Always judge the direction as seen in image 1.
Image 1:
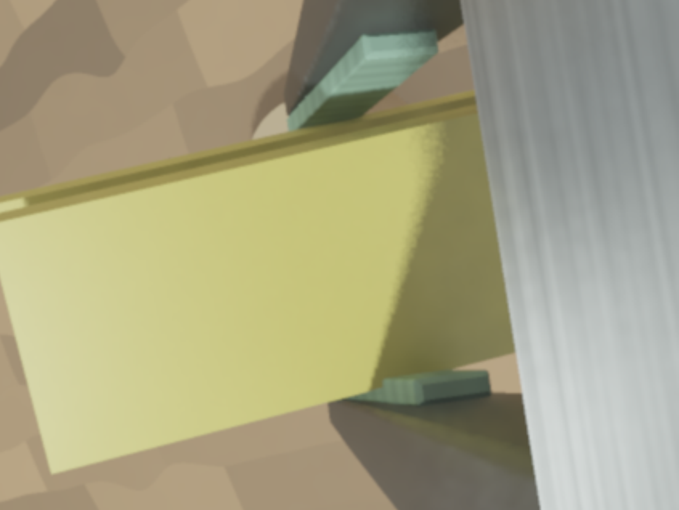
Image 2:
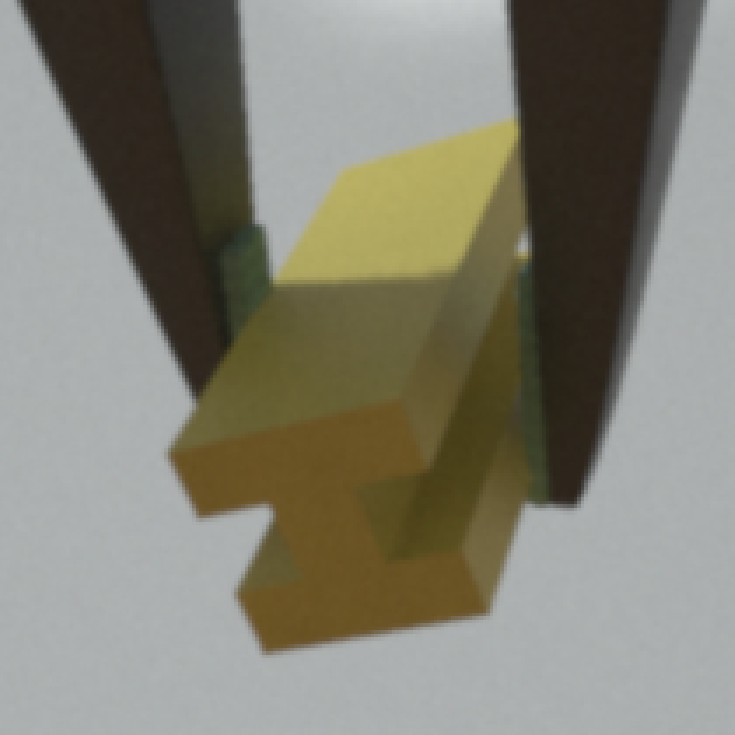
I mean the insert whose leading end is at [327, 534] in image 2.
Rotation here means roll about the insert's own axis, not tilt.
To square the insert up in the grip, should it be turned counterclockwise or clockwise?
Counterclockwise
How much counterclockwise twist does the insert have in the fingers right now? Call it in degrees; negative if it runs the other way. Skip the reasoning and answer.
-17
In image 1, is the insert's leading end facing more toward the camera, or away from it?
Away
